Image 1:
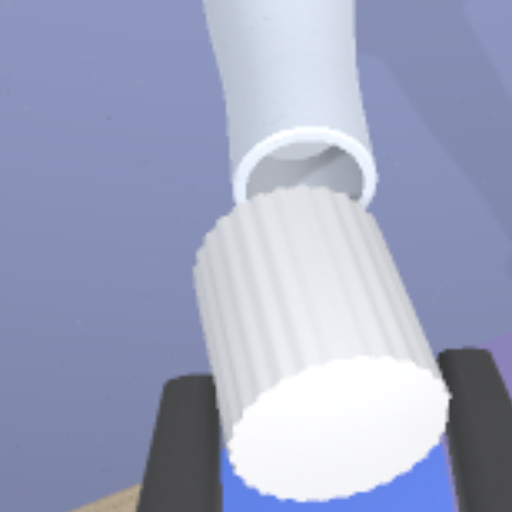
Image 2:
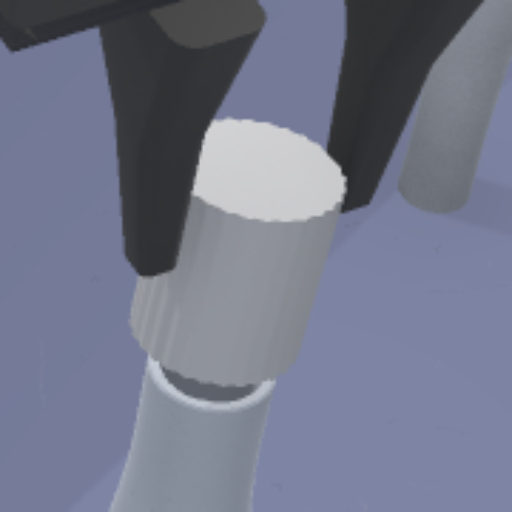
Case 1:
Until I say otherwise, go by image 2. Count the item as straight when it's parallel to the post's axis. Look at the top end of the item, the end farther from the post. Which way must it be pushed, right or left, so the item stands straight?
Left
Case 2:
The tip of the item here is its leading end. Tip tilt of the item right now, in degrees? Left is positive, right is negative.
+2.6°
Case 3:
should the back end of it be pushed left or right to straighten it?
left
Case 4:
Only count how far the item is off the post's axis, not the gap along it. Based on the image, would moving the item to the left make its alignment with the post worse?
Yes
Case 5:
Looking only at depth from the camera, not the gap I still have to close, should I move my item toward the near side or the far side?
Toward the far side.
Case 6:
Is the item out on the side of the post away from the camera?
No
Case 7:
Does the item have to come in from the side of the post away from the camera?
No
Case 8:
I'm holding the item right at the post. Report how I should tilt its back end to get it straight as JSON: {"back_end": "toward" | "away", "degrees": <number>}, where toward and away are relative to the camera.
{"back_end": "toward", "degrees": 8.1}
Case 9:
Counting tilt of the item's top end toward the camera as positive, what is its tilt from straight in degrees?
-8.1°
